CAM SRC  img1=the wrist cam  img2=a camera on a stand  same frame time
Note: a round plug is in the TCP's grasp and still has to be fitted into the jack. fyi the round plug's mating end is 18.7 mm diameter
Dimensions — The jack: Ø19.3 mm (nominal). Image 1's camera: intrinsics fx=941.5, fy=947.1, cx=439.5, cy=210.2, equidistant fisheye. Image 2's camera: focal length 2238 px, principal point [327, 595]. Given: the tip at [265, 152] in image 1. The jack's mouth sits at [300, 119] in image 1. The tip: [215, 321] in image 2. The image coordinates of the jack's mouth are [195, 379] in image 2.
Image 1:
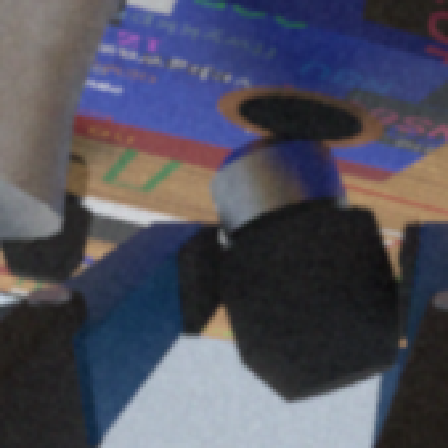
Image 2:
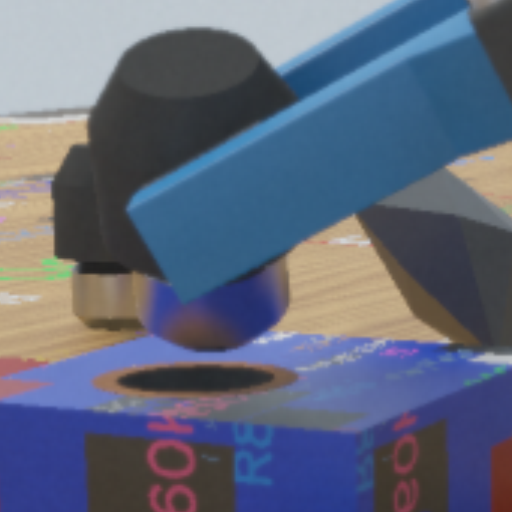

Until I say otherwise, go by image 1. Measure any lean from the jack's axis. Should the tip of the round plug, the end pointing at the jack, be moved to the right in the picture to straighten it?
Yes

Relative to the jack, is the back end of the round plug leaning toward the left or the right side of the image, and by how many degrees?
Toward the right side, 26 degrees

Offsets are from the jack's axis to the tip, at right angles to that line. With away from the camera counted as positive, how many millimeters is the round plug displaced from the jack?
-1 mm

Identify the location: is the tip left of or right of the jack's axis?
left
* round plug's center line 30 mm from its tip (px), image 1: [329, 348]
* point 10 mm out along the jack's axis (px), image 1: [289, 183]
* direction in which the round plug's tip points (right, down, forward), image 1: [-0.34, -0.91, 0.23]
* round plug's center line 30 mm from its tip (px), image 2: [192, 103]
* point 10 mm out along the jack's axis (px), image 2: [192, 296]
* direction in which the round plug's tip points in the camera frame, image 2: [0.05, 0.74, 0.67]
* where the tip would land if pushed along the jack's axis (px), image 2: [217, 373]
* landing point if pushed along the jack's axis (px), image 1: [272, 111]

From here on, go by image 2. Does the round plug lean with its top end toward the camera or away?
toward

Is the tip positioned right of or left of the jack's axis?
right

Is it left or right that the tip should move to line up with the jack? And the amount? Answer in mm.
left, 3 mm

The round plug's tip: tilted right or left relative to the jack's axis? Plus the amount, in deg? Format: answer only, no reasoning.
right, 4 deg
